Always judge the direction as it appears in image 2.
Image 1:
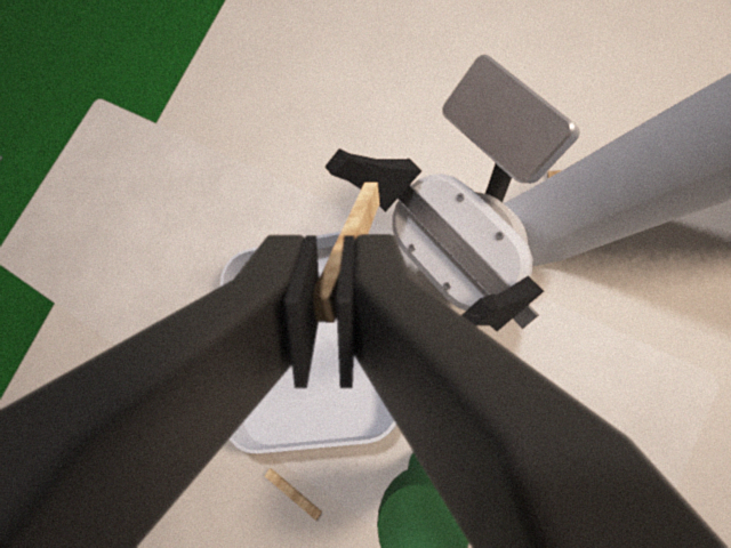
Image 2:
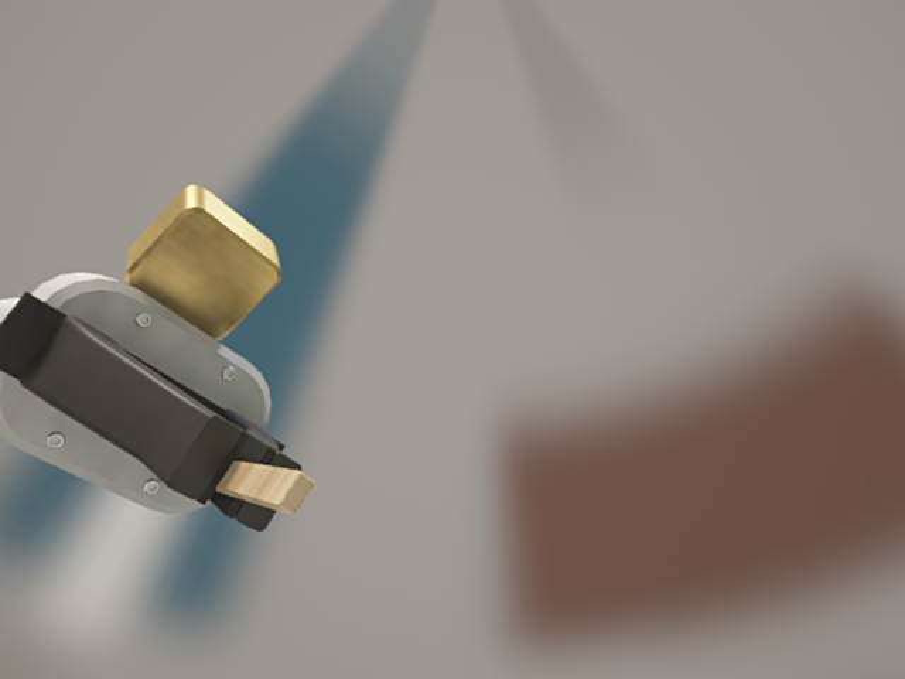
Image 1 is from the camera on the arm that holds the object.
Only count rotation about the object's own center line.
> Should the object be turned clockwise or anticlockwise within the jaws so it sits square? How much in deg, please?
6.7 degrees anticlockwise
